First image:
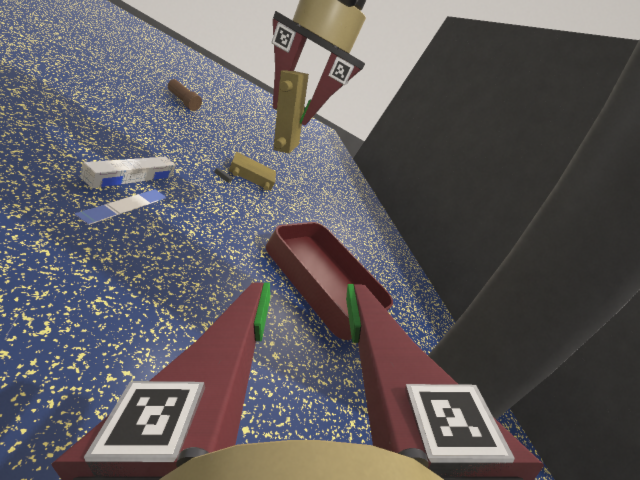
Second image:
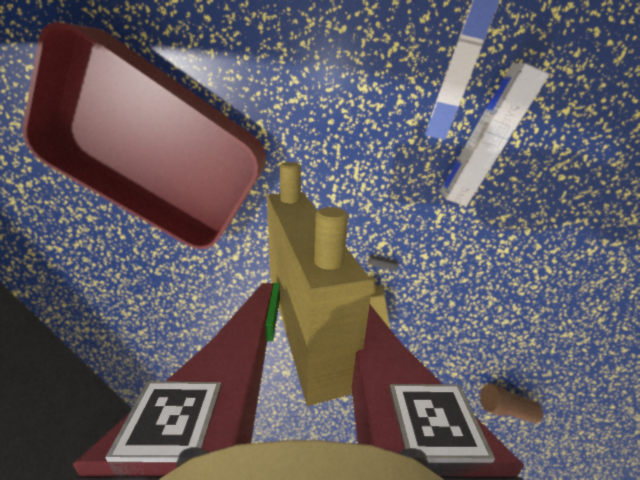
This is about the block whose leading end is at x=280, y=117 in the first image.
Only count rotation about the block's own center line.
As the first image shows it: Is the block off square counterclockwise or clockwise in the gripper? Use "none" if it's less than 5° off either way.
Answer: counterclockwise
